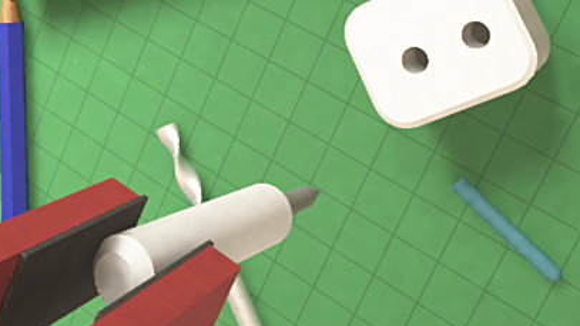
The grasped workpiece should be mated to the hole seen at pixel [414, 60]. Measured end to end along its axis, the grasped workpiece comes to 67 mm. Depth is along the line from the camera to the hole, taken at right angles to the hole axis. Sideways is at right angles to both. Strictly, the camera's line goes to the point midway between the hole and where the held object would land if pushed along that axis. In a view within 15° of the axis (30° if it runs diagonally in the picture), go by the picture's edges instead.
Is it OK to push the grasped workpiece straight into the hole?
No. Tilt the grasped workpiece's back end 5 deg down in the image and 3 deg toward the camera, pivoting on its tip. Move the grasped workpiece 13.4 mm up in the image and 22.9 mm toward the camera. Then slide it straight in.
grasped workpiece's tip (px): (318, 191)
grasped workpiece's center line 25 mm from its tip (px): (259, 216)
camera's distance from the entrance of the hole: 20.5 cm
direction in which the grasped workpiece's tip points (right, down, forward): [0.54, 0.05, 0.84]
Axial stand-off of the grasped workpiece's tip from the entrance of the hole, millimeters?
Unclear when looking along the axis: about 18 to 40 mm. A look from the side would settle it.
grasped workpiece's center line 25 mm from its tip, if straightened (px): (271, 225)
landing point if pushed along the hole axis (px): (366, 156)
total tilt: 6 deg
